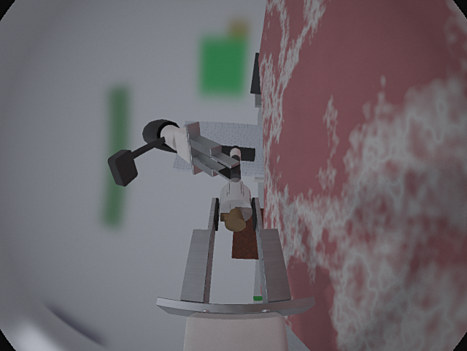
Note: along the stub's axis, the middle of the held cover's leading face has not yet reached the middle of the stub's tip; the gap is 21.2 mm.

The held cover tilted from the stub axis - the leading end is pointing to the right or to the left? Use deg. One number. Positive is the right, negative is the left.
0
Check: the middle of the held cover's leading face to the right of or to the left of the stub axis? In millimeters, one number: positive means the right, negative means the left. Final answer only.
-0.6
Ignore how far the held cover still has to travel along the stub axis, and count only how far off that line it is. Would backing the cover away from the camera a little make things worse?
No
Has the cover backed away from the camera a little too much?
No
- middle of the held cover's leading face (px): (235, 184)
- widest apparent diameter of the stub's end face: 11 px
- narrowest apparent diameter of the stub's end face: 9 px
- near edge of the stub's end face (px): (235, 173)
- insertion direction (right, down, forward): [0.00, -0.55, 0.84]
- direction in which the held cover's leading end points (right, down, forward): [0.00, -0.55, 0.84]
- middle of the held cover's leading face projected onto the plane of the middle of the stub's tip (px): (235, 174)
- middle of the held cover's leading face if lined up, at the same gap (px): (235, 188)
